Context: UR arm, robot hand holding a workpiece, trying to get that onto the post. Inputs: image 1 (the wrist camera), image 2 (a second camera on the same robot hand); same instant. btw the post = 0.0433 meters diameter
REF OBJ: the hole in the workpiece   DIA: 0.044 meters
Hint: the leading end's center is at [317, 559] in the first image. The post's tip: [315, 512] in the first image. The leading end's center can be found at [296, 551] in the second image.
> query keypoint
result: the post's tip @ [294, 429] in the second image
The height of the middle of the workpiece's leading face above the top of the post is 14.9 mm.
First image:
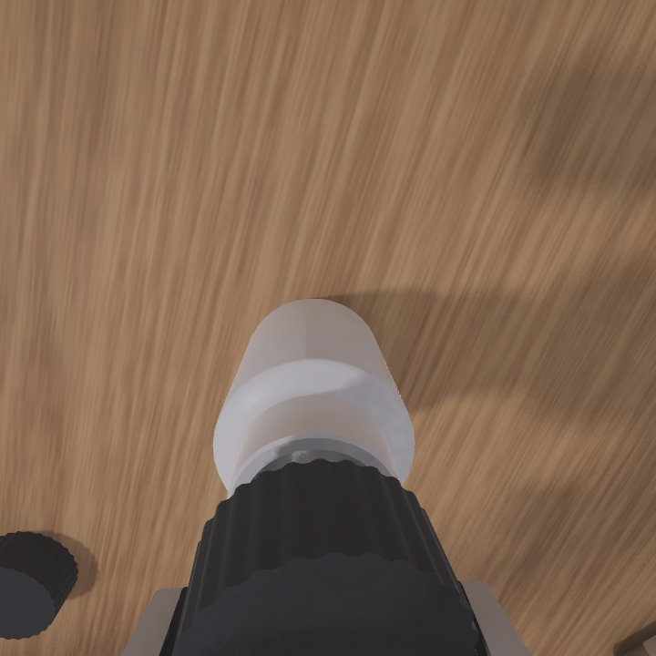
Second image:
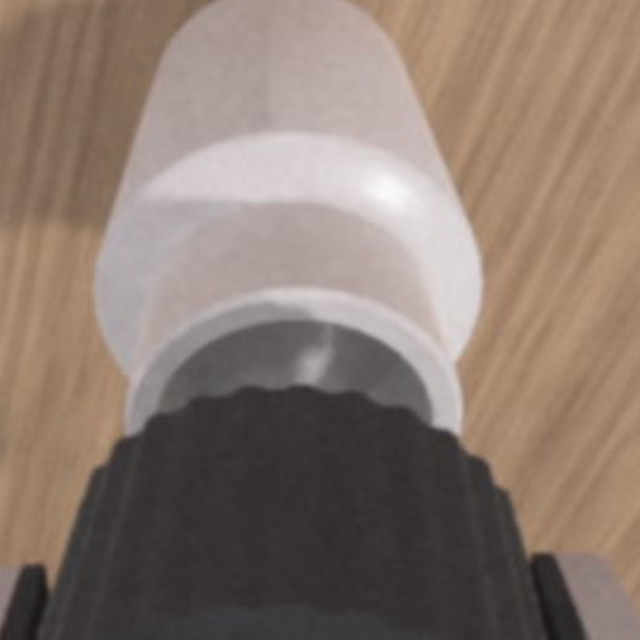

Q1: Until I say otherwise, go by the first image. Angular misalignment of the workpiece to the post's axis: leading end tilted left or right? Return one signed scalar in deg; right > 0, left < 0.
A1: -4
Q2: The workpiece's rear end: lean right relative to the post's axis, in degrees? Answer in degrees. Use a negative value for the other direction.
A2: 4
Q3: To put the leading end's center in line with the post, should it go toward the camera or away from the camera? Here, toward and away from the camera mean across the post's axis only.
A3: away
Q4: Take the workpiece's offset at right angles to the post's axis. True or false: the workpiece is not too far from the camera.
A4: True
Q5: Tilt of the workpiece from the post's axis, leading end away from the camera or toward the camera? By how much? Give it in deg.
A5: 0°
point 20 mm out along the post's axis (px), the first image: [316, 587]
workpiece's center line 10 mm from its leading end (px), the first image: [322, 605]
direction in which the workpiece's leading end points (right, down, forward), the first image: [-0.09, -0.32, 0.94]
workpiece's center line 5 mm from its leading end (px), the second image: [294, 596]
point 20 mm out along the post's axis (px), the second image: [300, 587]
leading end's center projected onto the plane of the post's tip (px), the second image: [292, 438]
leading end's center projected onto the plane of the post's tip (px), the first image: [316, 506]
